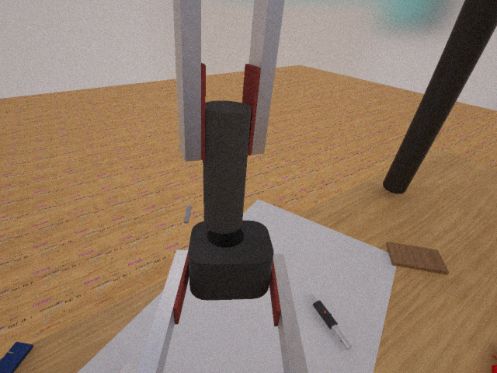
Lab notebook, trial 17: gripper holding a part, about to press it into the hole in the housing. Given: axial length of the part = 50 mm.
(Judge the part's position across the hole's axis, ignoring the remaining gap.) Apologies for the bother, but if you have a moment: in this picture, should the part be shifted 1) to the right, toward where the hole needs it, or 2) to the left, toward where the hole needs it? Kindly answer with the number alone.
1

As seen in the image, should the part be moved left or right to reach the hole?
Right

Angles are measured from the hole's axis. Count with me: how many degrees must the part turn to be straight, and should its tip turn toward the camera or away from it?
5 degrees, toward the camera.

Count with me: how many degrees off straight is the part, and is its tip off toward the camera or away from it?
5 degrees, away from the camera.
